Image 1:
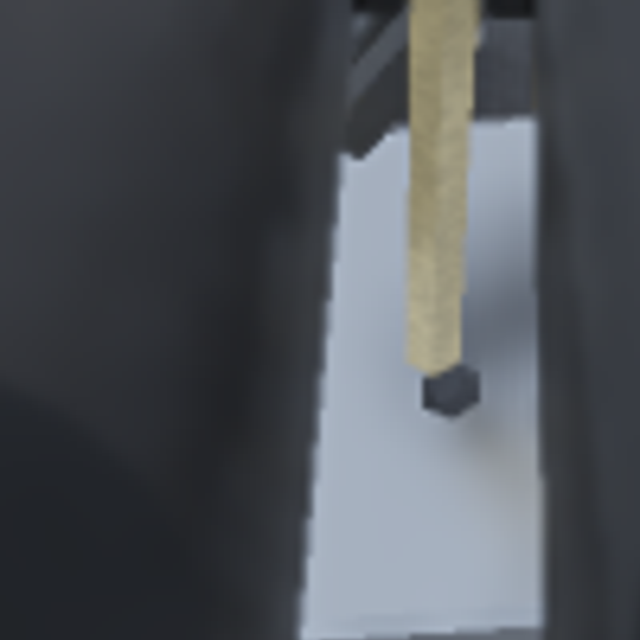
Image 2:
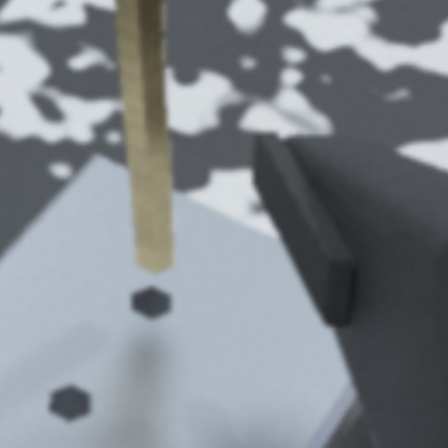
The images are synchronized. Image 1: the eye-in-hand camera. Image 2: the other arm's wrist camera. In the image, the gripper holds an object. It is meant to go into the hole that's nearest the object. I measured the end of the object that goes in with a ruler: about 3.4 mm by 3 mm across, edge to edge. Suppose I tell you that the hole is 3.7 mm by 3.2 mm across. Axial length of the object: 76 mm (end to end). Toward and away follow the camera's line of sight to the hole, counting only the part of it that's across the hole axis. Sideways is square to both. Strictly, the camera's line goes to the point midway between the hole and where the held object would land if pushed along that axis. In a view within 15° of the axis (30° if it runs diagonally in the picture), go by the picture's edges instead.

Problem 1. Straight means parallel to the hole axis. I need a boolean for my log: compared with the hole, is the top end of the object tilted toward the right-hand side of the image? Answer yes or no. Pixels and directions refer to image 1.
yes
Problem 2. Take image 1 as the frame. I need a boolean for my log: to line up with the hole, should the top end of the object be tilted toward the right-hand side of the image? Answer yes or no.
no
